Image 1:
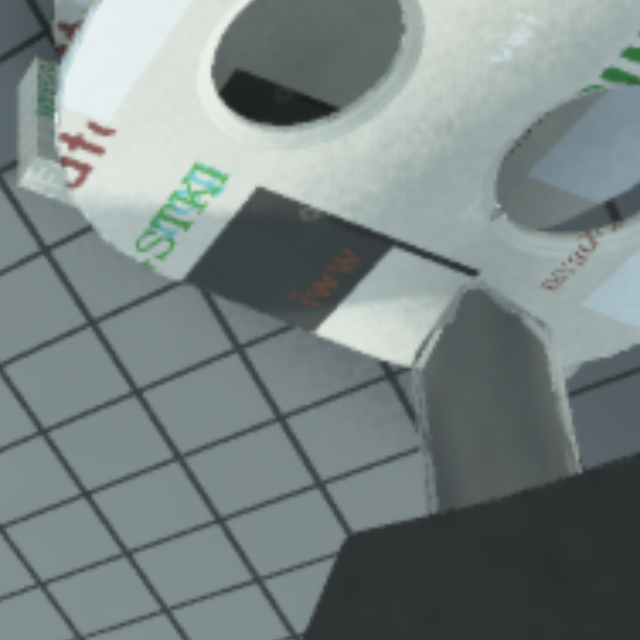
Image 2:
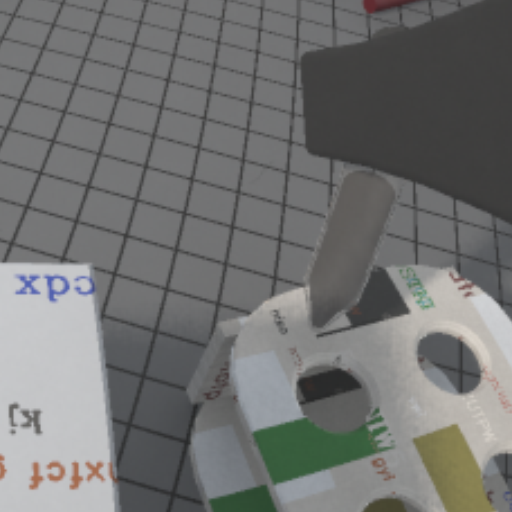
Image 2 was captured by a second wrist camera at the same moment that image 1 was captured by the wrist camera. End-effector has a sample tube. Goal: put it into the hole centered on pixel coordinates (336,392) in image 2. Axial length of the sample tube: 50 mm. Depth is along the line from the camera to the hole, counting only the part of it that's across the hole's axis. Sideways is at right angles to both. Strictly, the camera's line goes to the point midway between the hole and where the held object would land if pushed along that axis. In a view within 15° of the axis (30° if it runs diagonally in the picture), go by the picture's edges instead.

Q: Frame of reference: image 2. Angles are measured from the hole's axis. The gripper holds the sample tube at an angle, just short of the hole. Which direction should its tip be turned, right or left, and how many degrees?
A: Left, 5 degrees
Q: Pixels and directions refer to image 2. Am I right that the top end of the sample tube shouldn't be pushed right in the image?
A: No
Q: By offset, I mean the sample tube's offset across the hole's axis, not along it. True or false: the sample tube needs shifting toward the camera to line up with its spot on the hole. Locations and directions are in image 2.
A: True
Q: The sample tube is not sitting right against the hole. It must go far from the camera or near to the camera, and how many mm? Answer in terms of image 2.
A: Near to the camera, by 7.9 mm.
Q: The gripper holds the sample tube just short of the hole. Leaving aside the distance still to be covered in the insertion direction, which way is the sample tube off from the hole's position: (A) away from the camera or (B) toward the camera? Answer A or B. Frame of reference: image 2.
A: A
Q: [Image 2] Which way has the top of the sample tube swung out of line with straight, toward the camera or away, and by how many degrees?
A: Away from the camera, 4°
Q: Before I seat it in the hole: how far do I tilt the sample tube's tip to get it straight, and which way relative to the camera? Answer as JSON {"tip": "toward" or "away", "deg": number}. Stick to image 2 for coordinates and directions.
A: {"tip": "away", "deg": 4}
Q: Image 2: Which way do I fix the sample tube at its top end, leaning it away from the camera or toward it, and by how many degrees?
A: Toward the camera, 4°
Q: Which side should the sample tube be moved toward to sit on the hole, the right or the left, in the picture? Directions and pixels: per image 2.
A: right
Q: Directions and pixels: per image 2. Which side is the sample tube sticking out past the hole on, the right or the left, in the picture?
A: left
